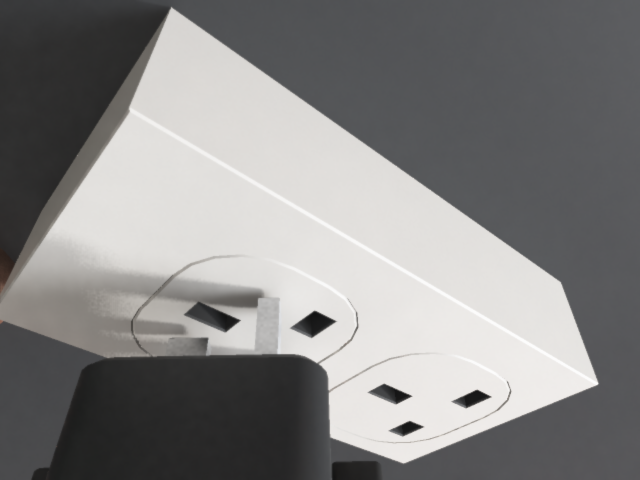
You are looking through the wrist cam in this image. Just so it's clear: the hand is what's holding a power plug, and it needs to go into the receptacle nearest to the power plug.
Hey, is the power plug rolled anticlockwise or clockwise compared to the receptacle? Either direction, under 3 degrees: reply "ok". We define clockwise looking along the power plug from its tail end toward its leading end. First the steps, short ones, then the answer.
Across its leading end, its midline runs from (171, 342) to (283, 339)
Matched to the receptacle, that would run from (177, 319) to (273, 360)
So it's rolled about 40° anticlockwise
=> anticlockwise
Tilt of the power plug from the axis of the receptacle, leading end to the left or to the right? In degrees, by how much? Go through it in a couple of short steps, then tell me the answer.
Leading end at (227, 340)
20 mm back along its center line: (216, 434)
If it were straight, that would be at (214, 436)
The difference has a component of 1.8 px to the right
At about 5.64 px/mm, that's 1.8 / 5.64 = 0.3 mm
Its tail end leans asin(0.3 / 20) = 1° that way, so its leading end points to the left
=> 1 degree left
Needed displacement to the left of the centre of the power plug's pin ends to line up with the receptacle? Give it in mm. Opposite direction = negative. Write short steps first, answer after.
Leading end at (227, 340), receptacle at (243, 331)
Gap along the axis ≈ 2.0 mm
Pushed straight in, it lands at (228, 332)
Its miss has a component of 14.8 px to the left
Scale that way ≈ 4.88 px/mm
Offset = 14.8 / 4.88 = 3.0 mm
=> -3.0
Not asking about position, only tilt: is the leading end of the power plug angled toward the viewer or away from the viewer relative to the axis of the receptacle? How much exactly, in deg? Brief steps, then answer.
Leading end at (227, 340)
20 mm back along its center line: (216, 434)
If it were straight, that would be at (214, 436)
The difference has a component of 2.0 px toward the viewer
At about 2.33 px/mm, that's 2.0 / 2.33 = 0.9 mm
Its tail end leans asin(0.9 / 20) = 3° that way, so its leading end points away from the viewer
=> 3 degrees away
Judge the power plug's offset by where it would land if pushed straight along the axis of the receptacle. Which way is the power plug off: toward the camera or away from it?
Away from the camera, 1.1 mm.
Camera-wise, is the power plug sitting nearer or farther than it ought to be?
farther
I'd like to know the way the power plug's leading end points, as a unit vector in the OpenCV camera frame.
[-0.02, -0.70, 0.71]
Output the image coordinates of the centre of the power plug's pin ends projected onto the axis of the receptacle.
(242, 339)
